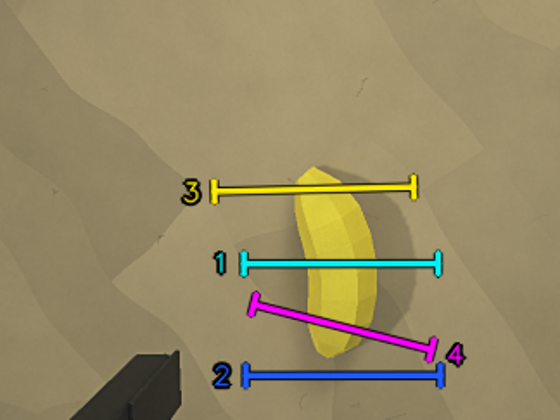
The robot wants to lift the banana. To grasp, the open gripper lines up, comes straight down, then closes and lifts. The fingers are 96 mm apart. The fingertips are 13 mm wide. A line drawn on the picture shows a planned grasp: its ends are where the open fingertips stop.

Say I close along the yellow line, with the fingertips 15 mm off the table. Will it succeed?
No
